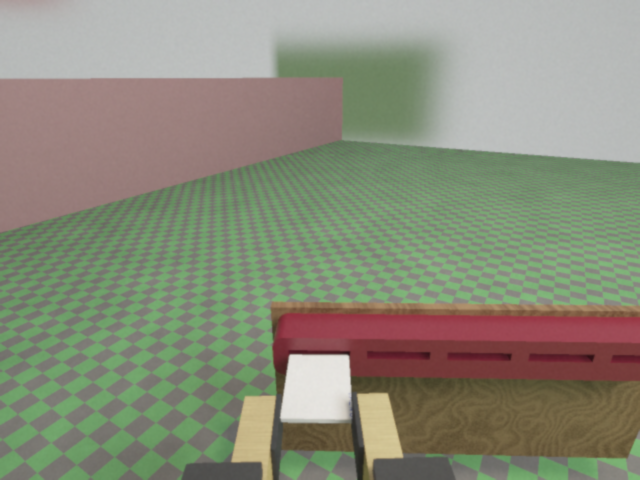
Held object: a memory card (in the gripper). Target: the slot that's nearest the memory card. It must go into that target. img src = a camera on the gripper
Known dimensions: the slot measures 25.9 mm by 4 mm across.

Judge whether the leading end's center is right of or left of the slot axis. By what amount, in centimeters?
0.01 cm right
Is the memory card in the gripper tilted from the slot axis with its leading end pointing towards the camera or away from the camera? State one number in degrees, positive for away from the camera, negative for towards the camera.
0
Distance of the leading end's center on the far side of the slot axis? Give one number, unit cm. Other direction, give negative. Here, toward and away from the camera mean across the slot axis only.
0.00
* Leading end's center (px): (319, 357)
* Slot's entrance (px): (319, 354)
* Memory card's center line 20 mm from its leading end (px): (317, 393)
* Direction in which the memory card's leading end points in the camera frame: [0.03, -0.39, 0.92]
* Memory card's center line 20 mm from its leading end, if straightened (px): (317, 393)
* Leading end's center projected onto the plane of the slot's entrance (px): (319, 354)
